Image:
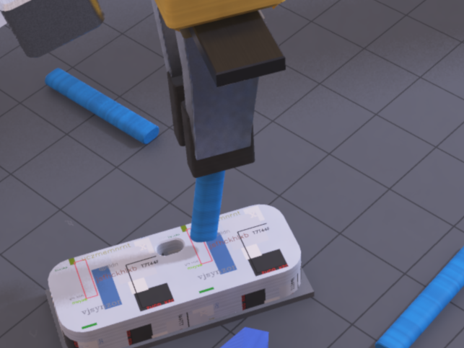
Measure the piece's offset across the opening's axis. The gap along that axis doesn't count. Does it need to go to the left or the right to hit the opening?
left
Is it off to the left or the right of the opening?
right
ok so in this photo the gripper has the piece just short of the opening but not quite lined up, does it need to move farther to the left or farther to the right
farther to the left
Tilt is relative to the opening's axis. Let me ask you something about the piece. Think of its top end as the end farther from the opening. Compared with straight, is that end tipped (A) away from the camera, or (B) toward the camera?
A
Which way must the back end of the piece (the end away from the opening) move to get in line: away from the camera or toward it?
Toward it
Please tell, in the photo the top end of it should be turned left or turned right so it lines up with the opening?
left
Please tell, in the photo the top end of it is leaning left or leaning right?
right
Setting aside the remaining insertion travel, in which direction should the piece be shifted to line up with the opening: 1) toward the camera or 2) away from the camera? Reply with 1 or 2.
2
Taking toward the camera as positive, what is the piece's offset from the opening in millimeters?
3.5 mm
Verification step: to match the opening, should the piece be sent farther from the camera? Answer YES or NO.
YES
